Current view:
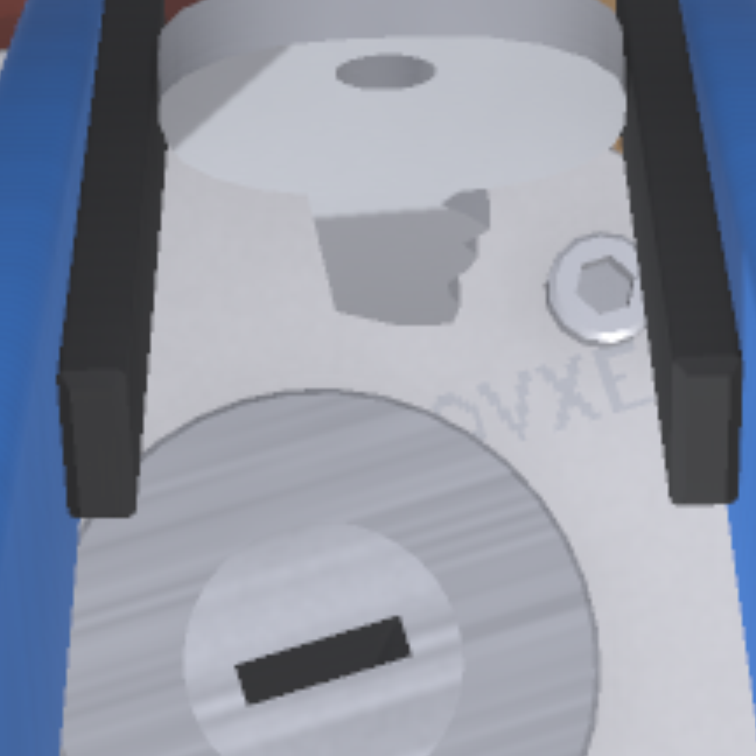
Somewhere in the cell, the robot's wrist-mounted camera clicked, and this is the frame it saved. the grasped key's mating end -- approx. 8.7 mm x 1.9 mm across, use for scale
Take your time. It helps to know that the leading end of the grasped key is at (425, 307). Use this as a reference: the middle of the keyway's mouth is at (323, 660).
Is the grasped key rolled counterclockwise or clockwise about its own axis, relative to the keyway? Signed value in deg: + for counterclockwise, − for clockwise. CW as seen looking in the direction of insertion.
-16
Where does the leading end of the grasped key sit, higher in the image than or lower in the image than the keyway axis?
higher
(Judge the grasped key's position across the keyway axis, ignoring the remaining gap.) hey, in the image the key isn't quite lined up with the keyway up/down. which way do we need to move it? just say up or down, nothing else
down
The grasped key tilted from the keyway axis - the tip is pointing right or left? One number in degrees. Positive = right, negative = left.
7
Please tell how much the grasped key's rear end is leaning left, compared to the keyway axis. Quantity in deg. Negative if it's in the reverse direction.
7
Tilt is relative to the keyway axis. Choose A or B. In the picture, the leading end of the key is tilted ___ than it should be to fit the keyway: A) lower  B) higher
A
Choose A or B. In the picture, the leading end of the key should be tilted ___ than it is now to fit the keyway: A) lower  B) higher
B
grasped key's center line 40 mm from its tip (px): (381, 14)
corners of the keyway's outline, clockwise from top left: (234, 665), (399, 614), (412, 656), (247, 706)
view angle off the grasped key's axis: 17°
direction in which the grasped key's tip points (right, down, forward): [0.07, 0.34, 0.94]
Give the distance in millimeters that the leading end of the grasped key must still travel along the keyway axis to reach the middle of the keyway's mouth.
Hard to tell from nearly end-on: roughly 0 to 16 mm. A look from the side would help.
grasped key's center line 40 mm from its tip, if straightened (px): (514, 55)
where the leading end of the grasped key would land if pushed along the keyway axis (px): (404, 368)
